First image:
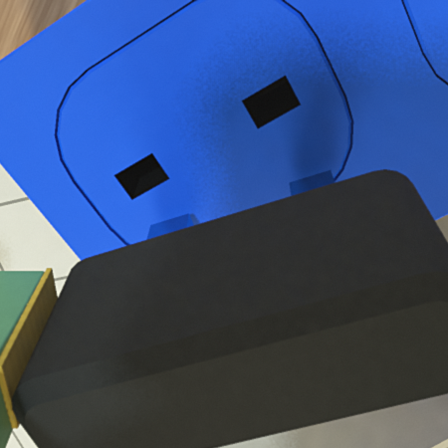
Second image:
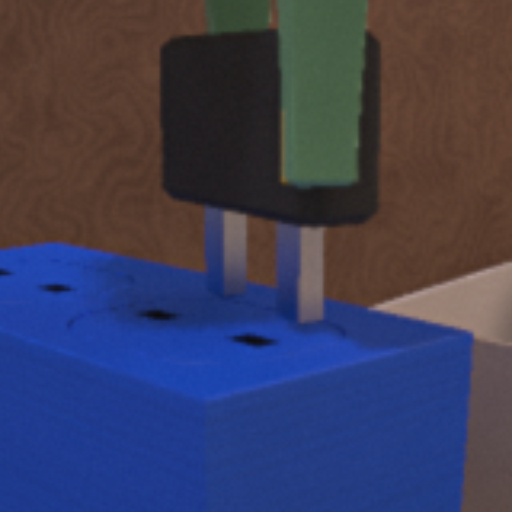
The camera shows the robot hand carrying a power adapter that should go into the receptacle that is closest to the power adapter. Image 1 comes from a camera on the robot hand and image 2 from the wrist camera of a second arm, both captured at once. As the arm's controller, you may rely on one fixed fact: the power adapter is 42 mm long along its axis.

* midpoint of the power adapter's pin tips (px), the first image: (242, 208)
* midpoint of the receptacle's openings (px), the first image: (204, 141)
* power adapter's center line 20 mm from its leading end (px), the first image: (242, 277)
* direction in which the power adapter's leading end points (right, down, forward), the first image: [0.00, -0.55, 0.84]
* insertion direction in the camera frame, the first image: [0.00, -0.55, 0.83]
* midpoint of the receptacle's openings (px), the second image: (203, 327)
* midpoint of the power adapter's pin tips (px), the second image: (260, 306)
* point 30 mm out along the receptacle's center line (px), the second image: (202, 124)
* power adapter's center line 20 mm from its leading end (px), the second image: (260, 178)
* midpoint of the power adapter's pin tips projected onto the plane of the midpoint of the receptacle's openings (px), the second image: (260, 316)
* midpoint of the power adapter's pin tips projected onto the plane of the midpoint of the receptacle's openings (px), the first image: (242, 204)
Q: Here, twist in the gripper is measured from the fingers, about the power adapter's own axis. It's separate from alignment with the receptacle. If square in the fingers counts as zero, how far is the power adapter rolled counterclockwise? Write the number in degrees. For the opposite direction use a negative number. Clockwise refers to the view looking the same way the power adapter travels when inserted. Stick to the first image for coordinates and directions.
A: 19
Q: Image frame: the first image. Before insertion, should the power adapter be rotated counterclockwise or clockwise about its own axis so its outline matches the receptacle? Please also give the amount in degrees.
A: 12 deg counterclockwise
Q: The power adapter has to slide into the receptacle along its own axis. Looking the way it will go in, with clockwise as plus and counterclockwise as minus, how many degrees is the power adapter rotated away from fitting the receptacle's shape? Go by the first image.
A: +12°
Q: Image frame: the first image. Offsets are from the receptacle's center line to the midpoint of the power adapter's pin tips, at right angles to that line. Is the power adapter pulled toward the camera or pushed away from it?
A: pushed
